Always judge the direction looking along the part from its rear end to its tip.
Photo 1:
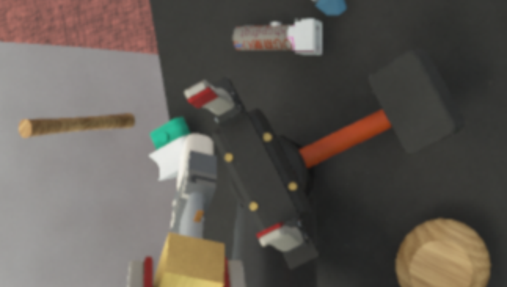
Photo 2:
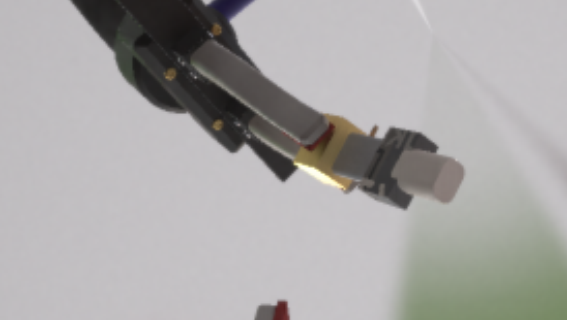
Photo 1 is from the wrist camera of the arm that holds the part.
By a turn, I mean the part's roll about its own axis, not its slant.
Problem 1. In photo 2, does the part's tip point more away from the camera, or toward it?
Toward

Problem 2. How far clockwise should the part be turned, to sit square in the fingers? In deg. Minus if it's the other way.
-13

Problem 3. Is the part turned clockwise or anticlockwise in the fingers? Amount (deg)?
Clockwise, 13°
